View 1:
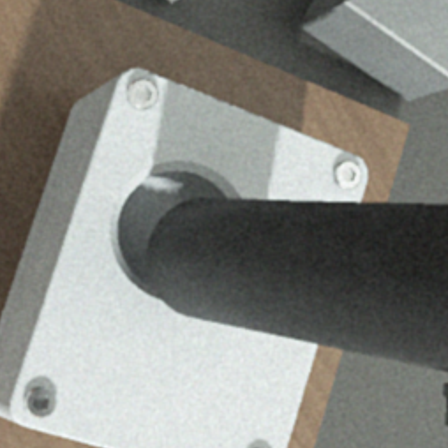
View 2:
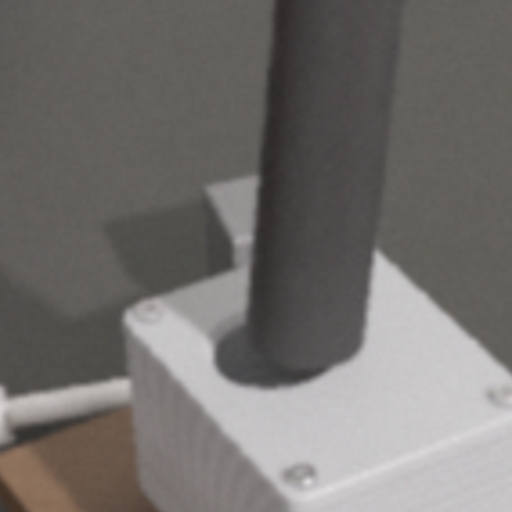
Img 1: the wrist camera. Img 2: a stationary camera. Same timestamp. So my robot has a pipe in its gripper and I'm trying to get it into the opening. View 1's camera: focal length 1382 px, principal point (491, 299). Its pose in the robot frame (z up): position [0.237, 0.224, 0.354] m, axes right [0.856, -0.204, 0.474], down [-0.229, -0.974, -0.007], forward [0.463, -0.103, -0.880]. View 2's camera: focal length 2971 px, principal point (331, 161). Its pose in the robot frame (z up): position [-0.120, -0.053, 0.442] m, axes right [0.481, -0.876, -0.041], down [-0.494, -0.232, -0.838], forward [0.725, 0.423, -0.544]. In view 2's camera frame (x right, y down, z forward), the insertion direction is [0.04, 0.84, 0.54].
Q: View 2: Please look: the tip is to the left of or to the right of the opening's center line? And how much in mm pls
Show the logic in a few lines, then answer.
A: Tip at (304, 334), opening at (273, 346)
Gap along the axis ≈ 3.7 mm
Pushed straight in, it lands at (305, 348)
Its miss has a component of 31.8 px to the right
Scale that way ≈ 4.6 px/mm
Offset = 31.8 / 4.6 = 6.9 mm
So: Right, 6.9 mm
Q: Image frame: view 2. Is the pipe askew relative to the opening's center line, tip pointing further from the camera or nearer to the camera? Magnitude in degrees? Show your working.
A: If it were straight, the pipe would be seen about 54° from end-on
It's seen about 55° from end-on
Its tail end leans 55 - 54 = 1° further from the camera, so its tip points nearer to the camera
So: Nearer, 1°
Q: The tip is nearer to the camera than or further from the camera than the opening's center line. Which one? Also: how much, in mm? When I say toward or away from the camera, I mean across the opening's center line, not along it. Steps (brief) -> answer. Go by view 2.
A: View 2: tip at (304, 334), opening at (273, 346)
View 1: tip at (204, 258), opening at (182, 232)
Let g be the gap along the axis, d the offset away from view 2's camera, and s the offset to the right in view 2
s ≈ 6.9 mm
In view 2 it looks 2.2 mm out along the axis: 0.8 g + 0.59 d = 2.2
In view 1 it looks 3.7 mm out along the axis: 0.28 g + 0.8 d + 0.53 s = 3.7
Solving: g = 3.7 mm, d = -1.2 mm
So: Nearer, 1.2 mm
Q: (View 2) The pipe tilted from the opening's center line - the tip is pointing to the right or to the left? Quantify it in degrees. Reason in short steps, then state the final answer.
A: Tip at (304, 334)
50 mm back along its center line: (325, 138)
If it were straight, that would be at (293, 141)
The difference has a component of 31.7 px to the right
At about 4.82 px/mm, that's 31.7 / 4.82 = 6.6 mm
Its tail end leans asin(6.6 / 50) = 8° that way, so its tip points to the left
So: Left, 8°
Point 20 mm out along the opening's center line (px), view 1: (209, 227)
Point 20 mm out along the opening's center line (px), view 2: (268, 271)
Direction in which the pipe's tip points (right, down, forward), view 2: [-0.09, 0.85, 0.52]
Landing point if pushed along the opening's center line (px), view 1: (199, 259)
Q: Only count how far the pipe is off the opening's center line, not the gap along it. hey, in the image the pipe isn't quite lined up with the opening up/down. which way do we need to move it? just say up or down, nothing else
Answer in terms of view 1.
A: up
